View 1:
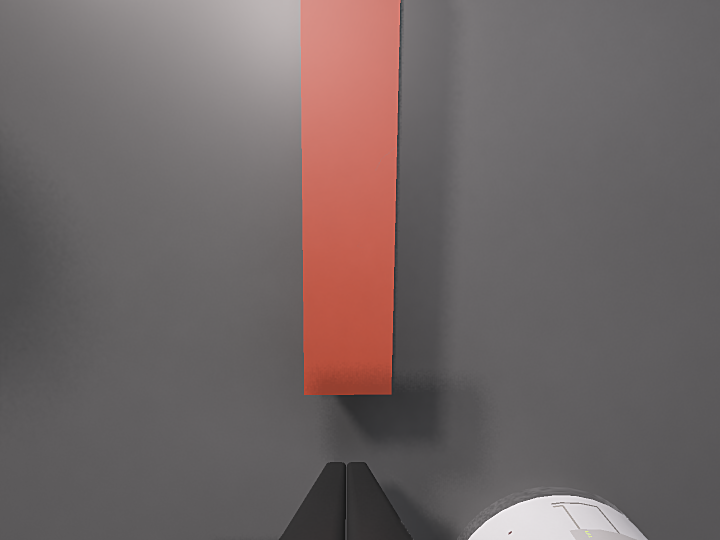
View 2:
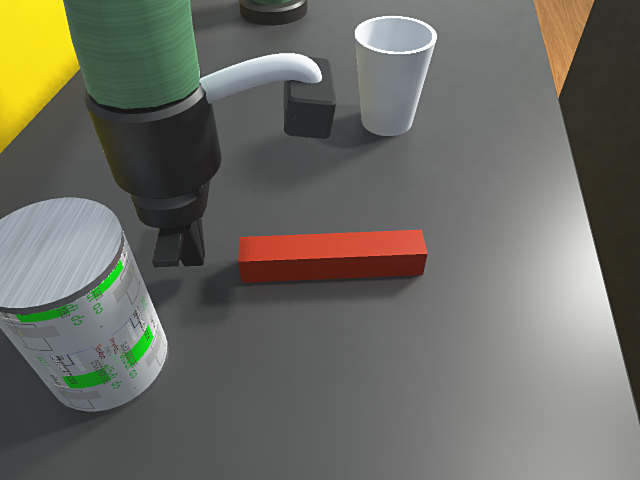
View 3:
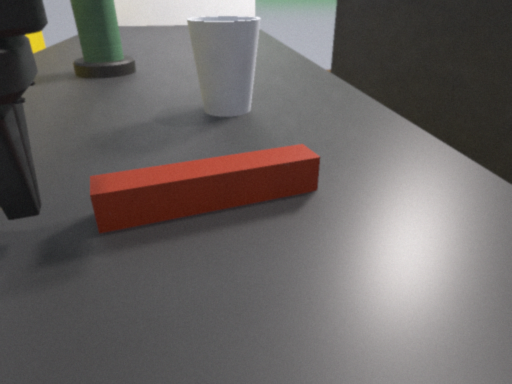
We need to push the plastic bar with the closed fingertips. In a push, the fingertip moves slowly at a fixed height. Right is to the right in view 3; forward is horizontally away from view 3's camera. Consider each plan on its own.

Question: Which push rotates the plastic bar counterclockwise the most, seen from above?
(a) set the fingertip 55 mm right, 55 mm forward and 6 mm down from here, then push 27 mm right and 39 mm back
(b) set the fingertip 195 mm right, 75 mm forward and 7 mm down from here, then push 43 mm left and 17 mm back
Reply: (a)

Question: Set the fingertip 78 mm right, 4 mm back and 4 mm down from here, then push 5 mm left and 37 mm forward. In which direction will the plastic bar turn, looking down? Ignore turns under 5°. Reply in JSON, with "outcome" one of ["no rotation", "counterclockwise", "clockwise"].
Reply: {"outcome": "clockwise"}

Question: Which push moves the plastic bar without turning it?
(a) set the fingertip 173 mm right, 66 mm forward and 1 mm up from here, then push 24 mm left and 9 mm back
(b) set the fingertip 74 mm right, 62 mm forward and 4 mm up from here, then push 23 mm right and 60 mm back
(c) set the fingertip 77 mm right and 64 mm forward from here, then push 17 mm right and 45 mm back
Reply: (a)

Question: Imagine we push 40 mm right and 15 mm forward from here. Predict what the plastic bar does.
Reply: It slides along with almost no turn.

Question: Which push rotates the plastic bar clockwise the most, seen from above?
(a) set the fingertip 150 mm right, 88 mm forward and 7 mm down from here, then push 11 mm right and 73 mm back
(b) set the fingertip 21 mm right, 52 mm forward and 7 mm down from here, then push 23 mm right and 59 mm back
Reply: (a)

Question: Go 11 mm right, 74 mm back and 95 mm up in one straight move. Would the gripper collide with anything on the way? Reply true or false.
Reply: true

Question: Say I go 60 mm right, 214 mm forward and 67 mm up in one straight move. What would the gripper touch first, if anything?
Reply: The cup

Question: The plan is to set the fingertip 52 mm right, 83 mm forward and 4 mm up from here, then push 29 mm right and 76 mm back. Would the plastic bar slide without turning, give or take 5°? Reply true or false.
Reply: false

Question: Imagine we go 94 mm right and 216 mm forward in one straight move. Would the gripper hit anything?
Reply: Yes.
